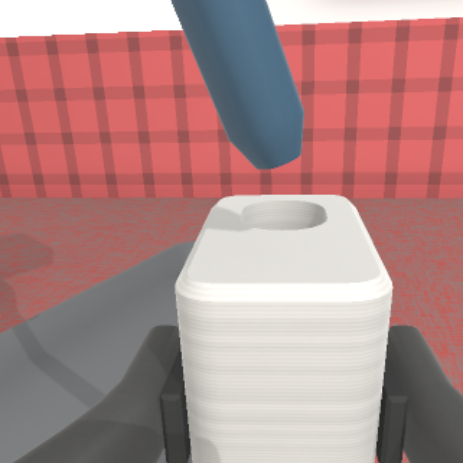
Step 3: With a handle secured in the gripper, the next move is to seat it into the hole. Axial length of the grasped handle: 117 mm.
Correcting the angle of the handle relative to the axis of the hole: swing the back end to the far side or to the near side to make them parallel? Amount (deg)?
1° to the far side
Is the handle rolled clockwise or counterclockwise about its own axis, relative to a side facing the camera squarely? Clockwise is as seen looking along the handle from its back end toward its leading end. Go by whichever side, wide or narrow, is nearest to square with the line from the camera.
counterclockwise
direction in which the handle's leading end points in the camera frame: [0.38, 0.82, 0.43]
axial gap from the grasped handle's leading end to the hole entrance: 9.5 mm
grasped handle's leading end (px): [278, 161]
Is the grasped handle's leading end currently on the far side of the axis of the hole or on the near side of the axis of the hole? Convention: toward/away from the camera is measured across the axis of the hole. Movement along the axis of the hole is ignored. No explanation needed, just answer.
near side
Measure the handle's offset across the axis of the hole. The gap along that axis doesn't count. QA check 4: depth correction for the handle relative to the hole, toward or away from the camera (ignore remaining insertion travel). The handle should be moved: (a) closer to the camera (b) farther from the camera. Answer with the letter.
b
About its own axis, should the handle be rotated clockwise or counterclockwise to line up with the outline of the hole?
clockwise
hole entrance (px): [283, 213]
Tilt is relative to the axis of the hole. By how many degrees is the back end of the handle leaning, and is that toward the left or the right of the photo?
21°, toward the left.
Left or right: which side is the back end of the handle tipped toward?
Left
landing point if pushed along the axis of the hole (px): [278, 243]
